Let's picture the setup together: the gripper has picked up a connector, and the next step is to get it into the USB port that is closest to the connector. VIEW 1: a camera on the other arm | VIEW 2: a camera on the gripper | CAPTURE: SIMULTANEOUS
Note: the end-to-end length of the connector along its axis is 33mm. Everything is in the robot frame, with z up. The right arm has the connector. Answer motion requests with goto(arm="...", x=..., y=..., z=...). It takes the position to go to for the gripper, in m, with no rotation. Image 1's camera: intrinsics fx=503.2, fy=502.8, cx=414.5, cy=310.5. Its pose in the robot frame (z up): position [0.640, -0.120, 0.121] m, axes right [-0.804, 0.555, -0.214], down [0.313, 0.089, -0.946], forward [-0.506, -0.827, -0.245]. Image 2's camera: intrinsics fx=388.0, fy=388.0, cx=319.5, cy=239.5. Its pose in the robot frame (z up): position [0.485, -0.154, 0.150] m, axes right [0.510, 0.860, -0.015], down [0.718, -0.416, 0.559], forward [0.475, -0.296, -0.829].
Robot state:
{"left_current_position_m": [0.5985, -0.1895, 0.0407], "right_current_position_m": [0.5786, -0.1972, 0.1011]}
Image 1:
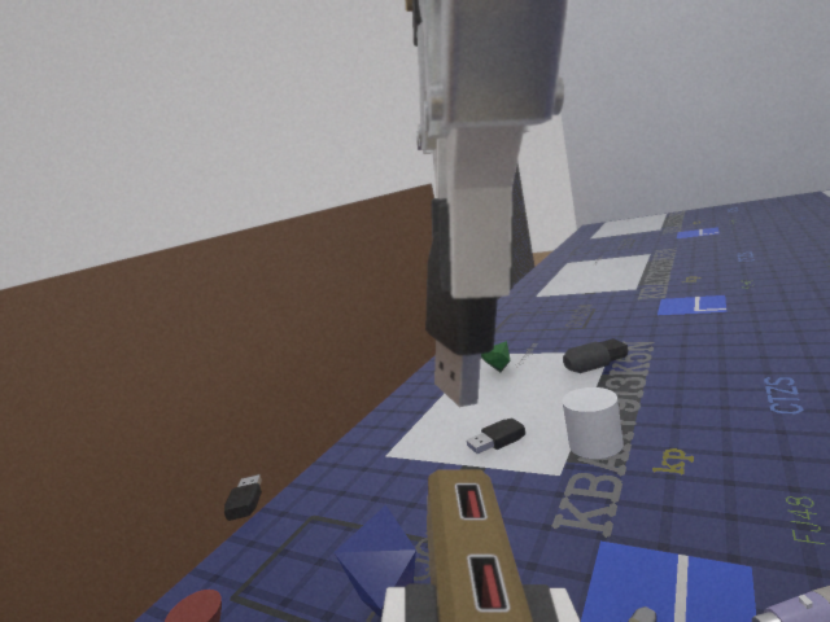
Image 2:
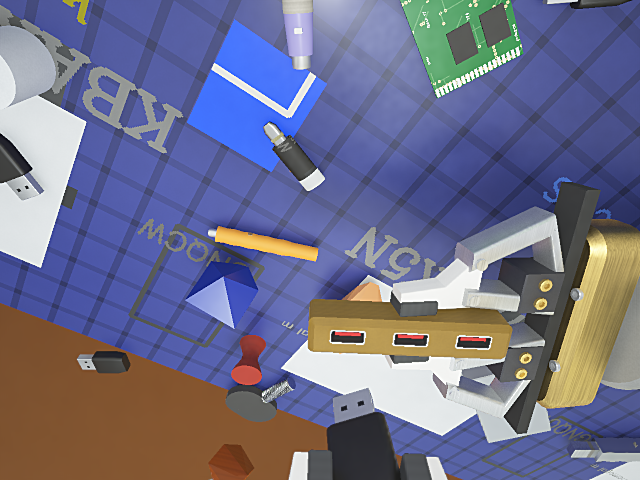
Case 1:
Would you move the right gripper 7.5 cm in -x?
goto(arm="right", x=0.5036, y=-0.1972, z=0.1011)
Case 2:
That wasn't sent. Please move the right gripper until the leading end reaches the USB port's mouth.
goto(arm="right", x=0.5800, y=-0.1983, z=0.0747)
